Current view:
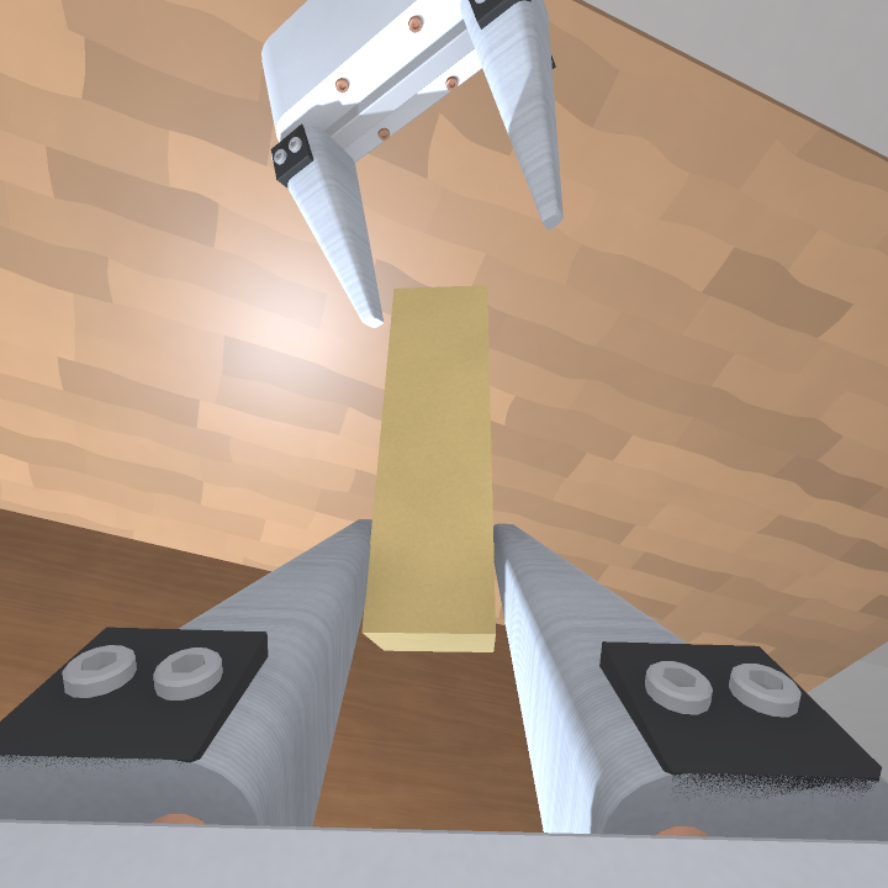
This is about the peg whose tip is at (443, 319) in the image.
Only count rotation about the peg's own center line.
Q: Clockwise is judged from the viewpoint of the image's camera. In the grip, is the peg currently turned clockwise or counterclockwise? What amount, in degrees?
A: 5° counterclockwise

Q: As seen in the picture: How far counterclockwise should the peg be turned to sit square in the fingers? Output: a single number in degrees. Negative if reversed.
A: -5

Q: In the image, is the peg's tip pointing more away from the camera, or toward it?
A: Away
